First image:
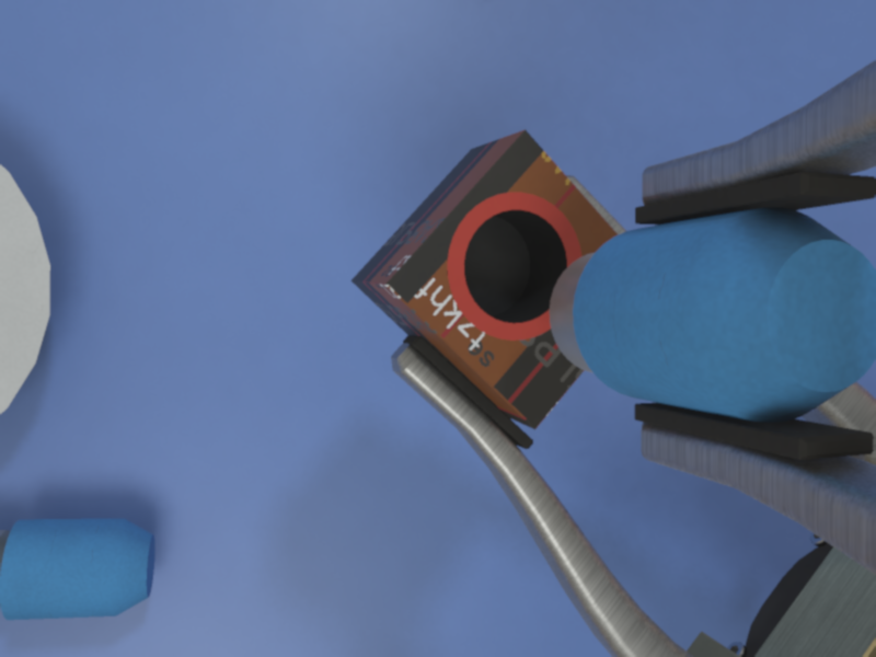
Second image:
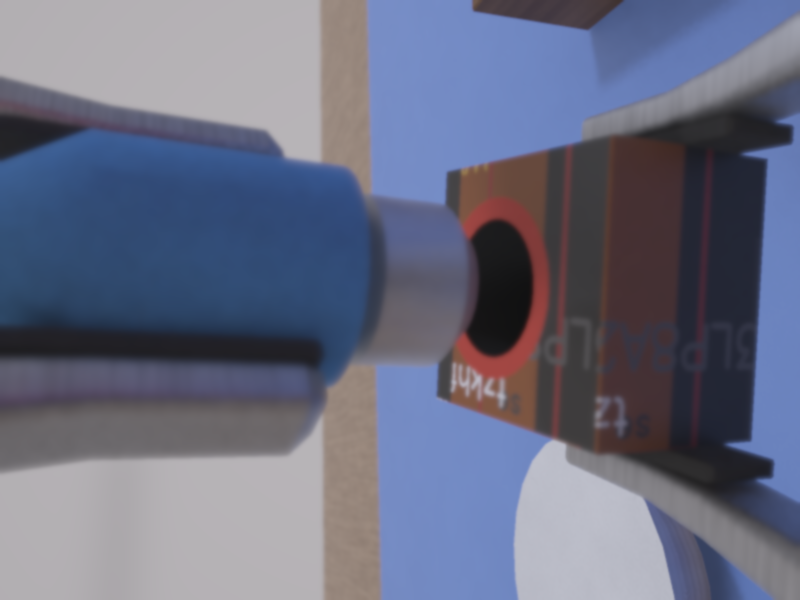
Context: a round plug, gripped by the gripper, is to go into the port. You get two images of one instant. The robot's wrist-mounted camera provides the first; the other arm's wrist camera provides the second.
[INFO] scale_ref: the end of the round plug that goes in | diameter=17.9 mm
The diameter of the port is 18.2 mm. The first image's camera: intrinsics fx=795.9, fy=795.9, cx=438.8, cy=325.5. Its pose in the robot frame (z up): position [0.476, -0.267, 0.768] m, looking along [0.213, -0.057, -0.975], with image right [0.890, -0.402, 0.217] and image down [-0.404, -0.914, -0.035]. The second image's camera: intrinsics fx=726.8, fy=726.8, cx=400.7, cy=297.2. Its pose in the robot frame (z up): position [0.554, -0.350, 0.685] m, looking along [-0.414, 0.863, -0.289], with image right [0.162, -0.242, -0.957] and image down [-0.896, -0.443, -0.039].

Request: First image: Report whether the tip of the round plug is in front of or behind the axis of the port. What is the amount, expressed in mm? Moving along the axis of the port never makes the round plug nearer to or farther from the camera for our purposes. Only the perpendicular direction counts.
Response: 7.8 mm behind
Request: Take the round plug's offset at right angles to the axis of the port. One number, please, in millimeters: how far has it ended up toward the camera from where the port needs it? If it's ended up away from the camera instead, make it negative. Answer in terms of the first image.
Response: -7.8 mm
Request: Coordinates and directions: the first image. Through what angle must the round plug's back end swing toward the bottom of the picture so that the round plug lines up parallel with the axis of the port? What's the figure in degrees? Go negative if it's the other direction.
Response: 3
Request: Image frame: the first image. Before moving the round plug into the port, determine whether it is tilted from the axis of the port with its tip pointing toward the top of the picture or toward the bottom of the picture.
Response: Down
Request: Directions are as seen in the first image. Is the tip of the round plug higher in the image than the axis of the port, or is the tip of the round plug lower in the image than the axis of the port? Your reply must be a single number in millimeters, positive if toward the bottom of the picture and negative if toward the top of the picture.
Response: 6.2
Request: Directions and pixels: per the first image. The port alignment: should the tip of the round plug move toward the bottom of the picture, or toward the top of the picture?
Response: Up
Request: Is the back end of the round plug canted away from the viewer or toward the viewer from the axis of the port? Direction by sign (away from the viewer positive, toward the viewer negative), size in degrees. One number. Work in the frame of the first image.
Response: 0
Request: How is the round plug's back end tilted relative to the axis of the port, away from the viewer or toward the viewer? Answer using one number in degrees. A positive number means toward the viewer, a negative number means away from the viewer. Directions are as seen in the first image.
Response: 0
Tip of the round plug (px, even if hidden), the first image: [595, 312]
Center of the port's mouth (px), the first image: [516, 266]
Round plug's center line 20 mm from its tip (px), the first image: [676, 313]
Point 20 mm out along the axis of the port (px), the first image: [578, 268]
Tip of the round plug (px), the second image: [449, 286]
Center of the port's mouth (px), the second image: [492, 288]
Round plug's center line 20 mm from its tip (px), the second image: [271, 272]
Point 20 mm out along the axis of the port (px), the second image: [349, 282]
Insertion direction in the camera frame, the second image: [0.90, 0.03, 0.44]
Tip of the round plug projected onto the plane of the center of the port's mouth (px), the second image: [538, 290]
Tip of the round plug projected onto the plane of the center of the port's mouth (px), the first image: [557, 308]
